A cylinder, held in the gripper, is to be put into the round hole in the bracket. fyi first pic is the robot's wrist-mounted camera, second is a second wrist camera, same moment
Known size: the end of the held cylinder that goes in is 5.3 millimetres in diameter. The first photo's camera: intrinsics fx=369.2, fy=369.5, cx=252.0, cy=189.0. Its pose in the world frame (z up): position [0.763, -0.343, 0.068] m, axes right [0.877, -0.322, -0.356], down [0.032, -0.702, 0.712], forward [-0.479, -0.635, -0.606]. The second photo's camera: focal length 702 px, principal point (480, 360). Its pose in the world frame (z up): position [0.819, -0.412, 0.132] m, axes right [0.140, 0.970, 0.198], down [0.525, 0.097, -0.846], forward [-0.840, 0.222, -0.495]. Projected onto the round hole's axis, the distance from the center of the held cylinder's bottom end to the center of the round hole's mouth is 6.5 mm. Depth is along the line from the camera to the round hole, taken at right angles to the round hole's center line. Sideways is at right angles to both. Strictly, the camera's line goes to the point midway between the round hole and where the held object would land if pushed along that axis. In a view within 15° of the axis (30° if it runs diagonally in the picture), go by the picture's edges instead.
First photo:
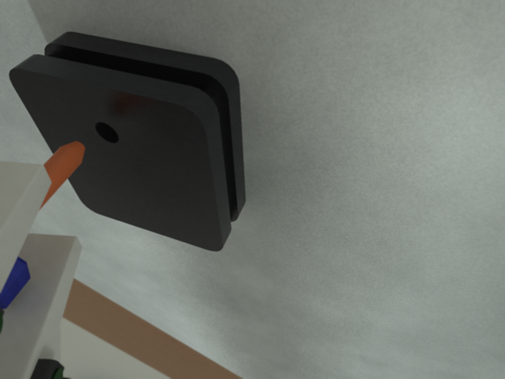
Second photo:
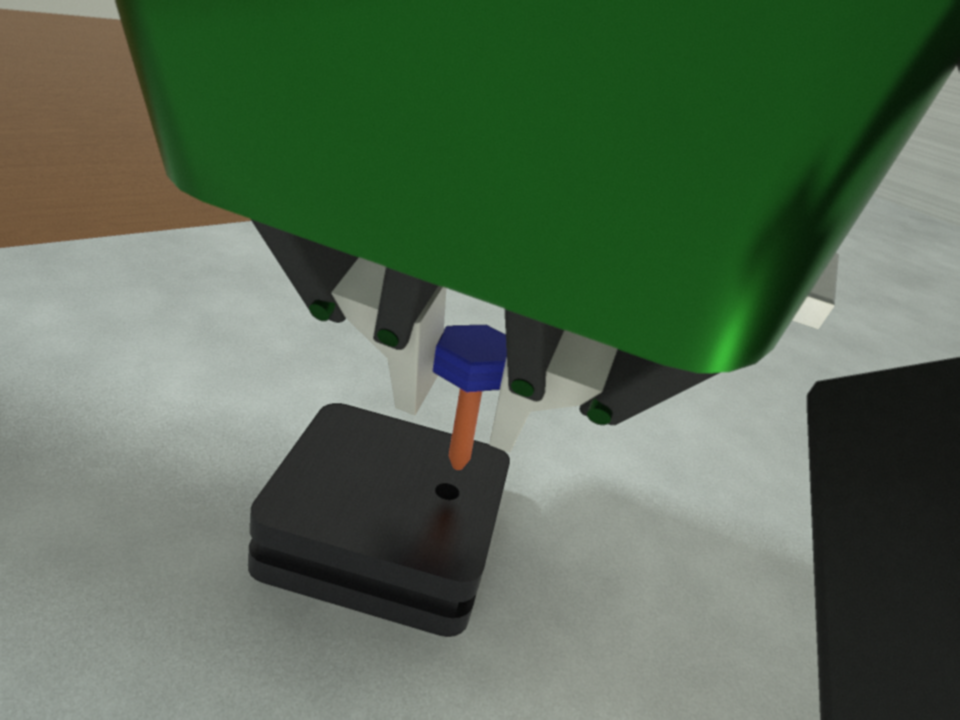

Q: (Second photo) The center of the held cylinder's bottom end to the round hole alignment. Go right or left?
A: left
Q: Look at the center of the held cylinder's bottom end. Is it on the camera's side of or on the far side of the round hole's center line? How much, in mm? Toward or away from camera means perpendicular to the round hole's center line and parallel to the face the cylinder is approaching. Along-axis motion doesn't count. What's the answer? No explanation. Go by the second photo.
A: 2.2 mm to the far side
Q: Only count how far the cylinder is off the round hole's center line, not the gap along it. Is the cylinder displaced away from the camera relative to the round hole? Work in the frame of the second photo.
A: Yes
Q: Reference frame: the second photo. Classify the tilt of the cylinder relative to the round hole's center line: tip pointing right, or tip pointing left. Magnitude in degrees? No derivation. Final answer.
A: 3 degrees right
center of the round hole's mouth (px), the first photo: (107, 132)
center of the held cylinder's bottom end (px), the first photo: (79, 145)
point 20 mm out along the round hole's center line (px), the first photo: (48, 194)
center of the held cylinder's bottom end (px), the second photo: (457, 466)
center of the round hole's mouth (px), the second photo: (447, 491)
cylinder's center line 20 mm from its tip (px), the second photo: (469, 397)
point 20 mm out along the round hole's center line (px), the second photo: (462, 426)
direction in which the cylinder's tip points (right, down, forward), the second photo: [-0.15, 0.86, 0.49]
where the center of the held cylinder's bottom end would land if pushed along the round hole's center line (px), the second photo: (452, 486)
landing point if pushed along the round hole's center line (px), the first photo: (97, 127)
